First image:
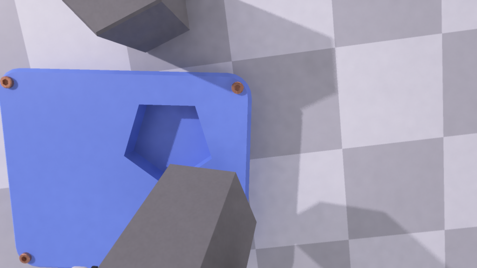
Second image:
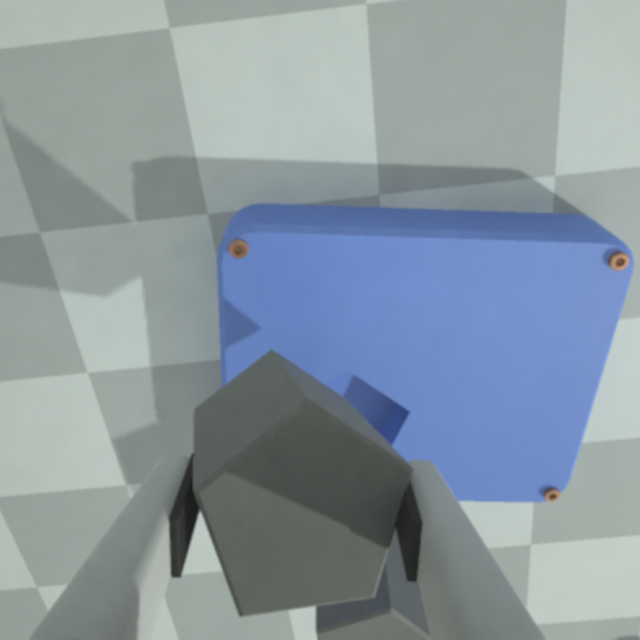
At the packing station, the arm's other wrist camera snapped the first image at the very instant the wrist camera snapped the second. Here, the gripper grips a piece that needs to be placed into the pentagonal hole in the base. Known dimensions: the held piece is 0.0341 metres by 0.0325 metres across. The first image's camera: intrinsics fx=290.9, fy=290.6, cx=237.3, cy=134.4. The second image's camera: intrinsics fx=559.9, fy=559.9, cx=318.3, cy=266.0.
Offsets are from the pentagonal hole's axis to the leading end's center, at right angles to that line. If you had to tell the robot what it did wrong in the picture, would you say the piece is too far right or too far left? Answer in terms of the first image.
I'd say it's too far right.
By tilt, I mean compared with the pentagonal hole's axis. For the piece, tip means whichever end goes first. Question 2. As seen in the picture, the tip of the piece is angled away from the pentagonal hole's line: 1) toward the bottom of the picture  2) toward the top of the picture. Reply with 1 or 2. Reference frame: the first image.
2
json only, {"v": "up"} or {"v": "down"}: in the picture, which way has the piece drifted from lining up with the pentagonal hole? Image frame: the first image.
{"v": "down"}
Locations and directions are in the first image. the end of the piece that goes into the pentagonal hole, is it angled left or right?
right
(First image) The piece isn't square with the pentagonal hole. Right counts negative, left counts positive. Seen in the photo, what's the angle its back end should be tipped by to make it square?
-11°
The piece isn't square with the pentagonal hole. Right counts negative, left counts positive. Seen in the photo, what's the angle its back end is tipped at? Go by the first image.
11°
